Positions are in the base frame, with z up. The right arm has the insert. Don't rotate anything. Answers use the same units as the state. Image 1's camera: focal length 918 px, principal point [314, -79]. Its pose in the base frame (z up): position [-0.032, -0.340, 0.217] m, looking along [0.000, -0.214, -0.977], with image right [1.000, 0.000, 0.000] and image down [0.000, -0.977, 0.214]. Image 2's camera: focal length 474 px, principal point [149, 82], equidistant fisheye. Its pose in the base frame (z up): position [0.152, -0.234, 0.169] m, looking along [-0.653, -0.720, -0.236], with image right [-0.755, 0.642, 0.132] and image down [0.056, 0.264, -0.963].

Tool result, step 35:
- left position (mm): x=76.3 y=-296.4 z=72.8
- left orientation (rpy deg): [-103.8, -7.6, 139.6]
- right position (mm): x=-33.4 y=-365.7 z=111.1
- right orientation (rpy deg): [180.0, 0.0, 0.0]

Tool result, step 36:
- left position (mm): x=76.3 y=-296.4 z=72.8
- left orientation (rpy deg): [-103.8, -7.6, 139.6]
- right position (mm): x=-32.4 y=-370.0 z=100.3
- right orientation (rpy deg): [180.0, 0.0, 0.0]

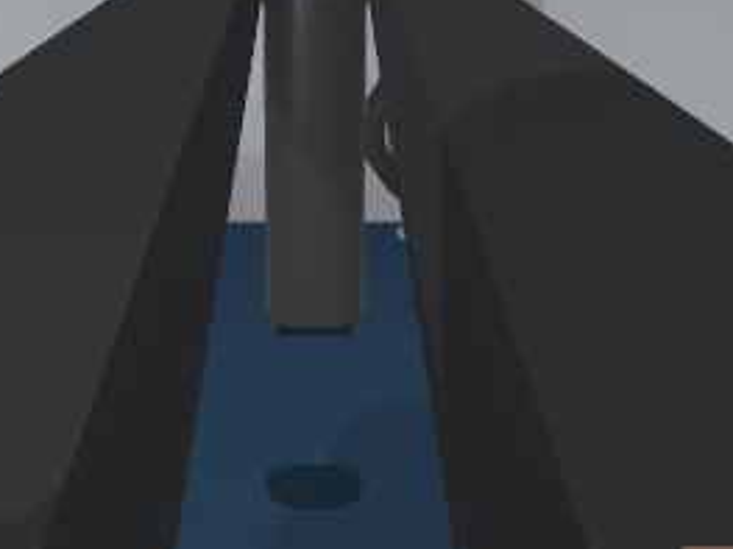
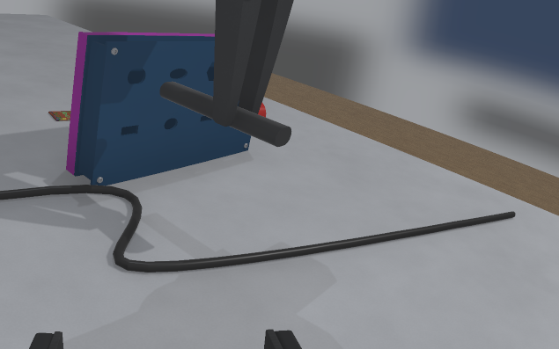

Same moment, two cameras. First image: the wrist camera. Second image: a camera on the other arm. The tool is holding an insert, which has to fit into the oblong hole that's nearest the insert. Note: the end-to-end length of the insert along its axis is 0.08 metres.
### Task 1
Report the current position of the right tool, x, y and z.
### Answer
x=-32.4 y=-370.0 z=100.3
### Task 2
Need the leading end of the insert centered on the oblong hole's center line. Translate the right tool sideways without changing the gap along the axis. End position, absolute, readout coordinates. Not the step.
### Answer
x=-32.4 y=-370.0 z=100.3
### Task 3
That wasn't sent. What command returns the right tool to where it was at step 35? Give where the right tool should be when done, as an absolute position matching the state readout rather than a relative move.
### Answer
x=-33.4 y=-365.7 z=111.1
